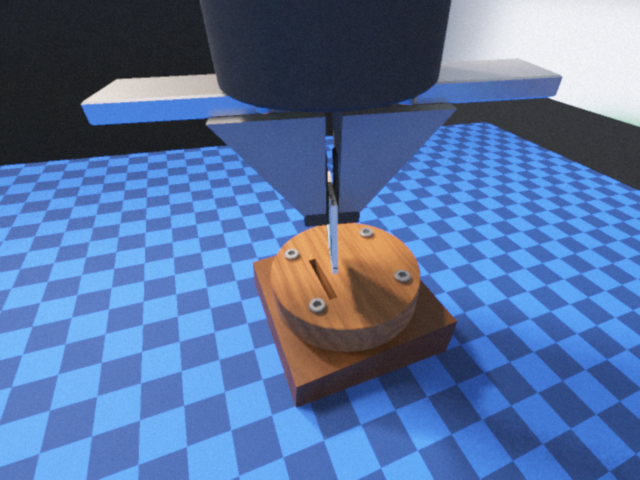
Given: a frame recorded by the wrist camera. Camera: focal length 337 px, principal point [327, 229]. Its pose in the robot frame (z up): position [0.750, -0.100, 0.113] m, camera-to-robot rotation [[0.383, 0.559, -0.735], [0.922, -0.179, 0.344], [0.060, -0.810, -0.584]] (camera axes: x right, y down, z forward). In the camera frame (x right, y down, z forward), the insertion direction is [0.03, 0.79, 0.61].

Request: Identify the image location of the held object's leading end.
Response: [332, 253]
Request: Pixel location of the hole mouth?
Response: [322, 277]
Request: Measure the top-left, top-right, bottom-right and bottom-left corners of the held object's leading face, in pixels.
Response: [326, 235], [331, 235], [338, 273], [332, 274]
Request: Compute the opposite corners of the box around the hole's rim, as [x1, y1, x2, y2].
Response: [308, 258, 337, 299]
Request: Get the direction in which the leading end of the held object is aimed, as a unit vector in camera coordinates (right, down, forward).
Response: [0.03, 0.79, 0.61]
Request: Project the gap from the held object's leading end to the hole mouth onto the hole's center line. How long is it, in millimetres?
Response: 11.8 mm
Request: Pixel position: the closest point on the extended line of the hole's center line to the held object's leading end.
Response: [320, 257]
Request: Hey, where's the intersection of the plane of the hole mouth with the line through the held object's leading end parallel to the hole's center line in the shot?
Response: [332, 273]
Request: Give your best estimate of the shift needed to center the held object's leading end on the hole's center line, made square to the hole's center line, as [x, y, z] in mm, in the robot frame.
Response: [0.4, -5.2, -0.5]
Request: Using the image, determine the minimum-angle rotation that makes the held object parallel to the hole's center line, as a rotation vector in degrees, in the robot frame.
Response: [0, 0, 0]
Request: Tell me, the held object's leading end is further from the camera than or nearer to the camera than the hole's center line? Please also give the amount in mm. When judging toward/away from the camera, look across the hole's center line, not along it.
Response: 2.2 mm further
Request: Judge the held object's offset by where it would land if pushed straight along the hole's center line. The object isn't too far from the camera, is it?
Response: Yes, it is.
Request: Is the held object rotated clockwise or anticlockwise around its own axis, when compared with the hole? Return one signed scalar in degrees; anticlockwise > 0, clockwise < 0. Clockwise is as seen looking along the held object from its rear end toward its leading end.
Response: -17.1
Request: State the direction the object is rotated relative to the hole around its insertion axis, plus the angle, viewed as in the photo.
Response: clockwise, 17.1°
